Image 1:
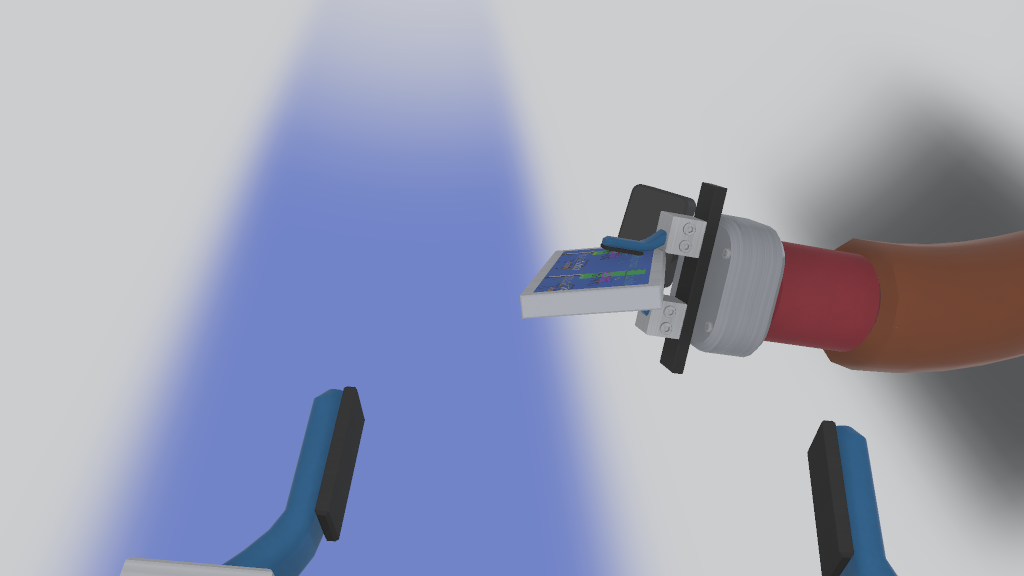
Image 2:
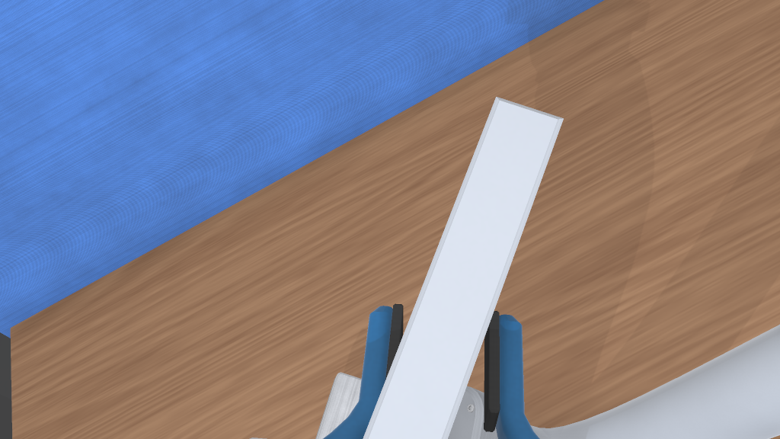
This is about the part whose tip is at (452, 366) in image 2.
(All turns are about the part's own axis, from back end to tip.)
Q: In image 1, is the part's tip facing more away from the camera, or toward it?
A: toward
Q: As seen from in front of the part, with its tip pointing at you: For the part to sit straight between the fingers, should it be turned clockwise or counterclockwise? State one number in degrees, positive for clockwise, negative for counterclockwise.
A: 17
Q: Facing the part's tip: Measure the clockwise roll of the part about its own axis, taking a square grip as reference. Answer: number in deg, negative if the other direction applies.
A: -17
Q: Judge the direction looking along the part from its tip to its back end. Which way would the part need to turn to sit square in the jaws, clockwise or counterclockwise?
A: clockwise
